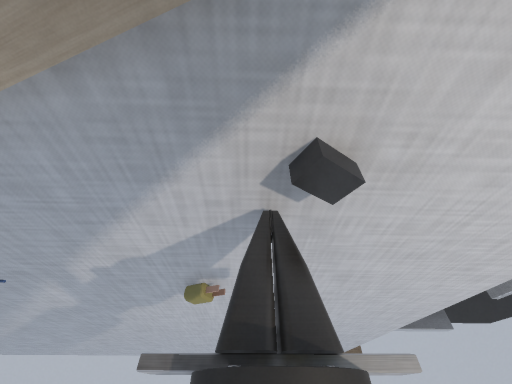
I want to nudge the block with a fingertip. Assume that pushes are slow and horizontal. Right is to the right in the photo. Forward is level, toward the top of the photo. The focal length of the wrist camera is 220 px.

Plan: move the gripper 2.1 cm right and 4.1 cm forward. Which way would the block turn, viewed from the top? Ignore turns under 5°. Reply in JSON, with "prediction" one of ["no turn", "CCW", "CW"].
{"prediction": "CW"}
